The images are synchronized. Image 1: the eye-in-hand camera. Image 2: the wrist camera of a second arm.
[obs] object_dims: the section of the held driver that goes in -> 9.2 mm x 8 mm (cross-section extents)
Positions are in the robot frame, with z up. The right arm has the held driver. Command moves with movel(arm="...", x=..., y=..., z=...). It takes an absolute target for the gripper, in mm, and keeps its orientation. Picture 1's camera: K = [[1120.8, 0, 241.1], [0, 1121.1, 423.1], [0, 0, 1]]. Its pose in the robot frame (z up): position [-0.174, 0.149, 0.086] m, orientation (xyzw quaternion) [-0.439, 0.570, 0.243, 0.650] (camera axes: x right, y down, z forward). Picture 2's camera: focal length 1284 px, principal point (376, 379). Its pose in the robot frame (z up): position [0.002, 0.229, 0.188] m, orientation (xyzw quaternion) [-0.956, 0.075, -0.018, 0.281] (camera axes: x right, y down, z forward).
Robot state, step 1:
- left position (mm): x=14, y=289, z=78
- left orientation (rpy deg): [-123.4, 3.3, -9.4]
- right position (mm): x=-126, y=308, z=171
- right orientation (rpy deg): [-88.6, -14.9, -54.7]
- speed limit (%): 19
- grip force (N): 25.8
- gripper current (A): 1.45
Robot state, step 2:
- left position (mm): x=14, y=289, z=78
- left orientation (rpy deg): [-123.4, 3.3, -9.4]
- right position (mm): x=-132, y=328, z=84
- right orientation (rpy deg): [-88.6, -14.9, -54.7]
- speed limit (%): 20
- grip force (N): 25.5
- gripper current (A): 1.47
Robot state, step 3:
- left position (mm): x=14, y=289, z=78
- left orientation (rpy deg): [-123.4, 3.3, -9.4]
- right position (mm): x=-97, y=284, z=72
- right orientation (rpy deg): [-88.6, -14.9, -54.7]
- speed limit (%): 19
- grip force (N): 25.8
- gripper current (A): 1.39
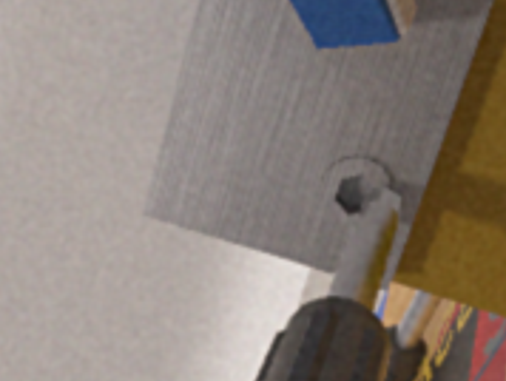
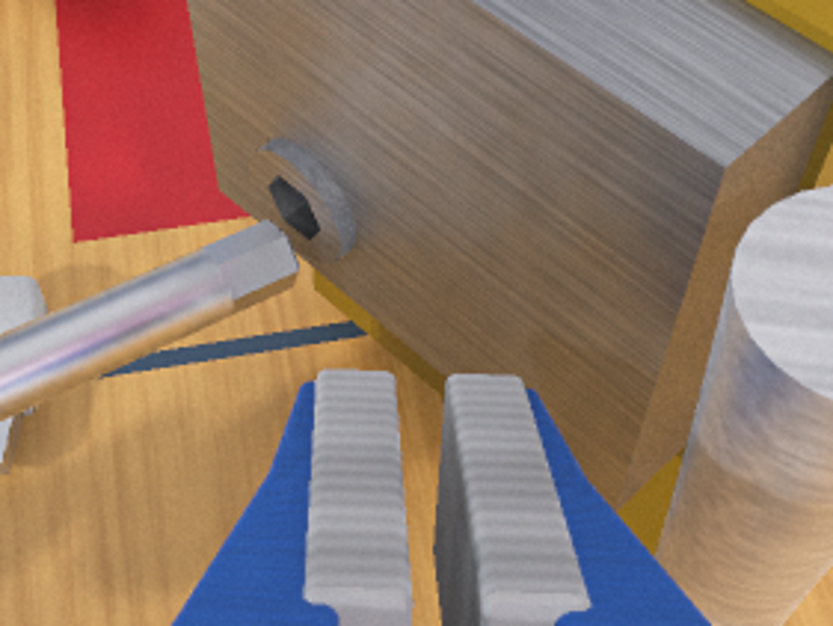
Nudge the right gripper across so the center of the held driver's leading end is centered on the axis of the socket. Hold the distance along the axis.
movel(arm="right", x=-97, y=284, z=78)

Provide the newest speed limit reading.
19%

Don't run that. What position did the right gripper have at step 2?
x=-132, y=328, z=84
